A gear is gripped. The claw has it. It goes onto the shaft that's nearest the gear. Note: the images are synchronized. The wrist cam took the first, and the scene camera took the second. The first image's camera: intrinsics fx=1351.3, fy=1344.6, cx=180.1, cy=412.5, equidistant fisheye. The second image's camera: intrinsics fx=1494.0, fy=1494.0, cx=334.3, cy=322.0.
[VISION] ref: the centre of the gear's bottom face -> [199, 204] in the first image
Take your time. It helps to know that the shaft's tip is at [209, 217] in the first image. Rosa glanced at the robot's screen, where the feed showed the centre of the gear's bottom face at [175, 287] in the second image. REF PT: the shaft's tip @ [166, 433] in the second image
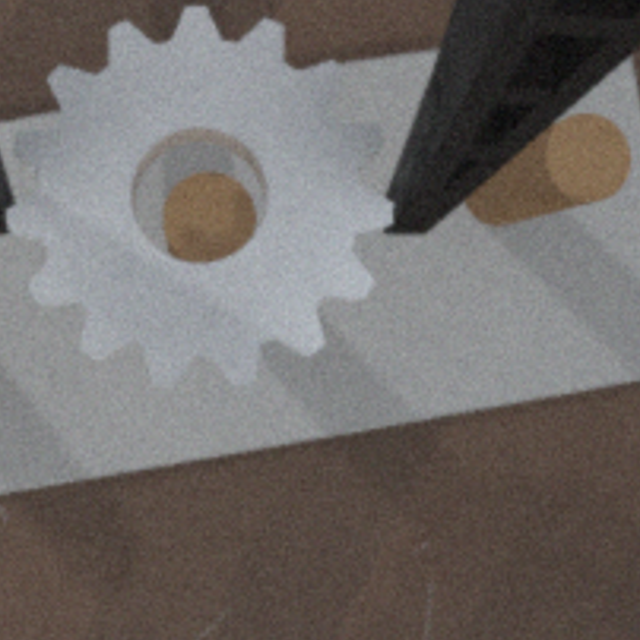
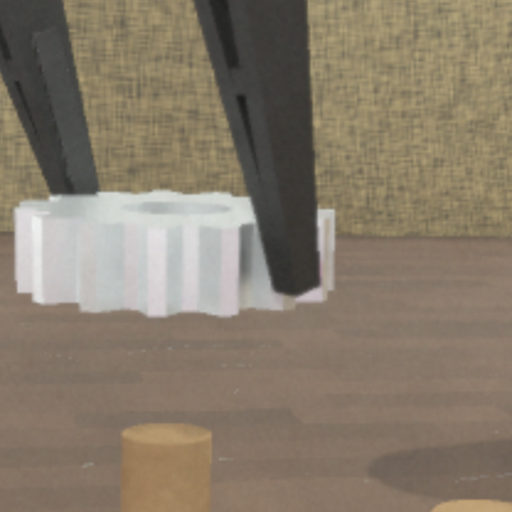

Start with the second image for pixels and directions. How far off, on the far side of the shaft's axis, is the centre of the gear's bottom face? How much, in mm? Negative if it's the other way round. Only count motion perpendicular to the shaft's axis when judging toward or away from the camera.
-1.5
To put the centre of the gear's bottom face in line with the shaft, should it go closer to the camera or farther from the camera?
Farther
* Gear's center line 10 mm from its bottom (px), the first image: [199, 196]
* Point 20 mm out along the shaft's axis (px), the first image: [212, 206]
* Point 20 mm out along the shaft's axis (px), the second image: [169, 299]
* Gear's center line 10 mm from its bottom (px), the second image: [176, 218]
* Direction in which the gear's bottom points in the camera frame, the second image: [-0.03, 0.98, 0.19]
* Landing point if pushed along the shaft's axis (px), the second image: [173, 436]
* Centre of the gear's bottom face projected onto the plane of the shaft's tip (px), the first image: [197, 217]
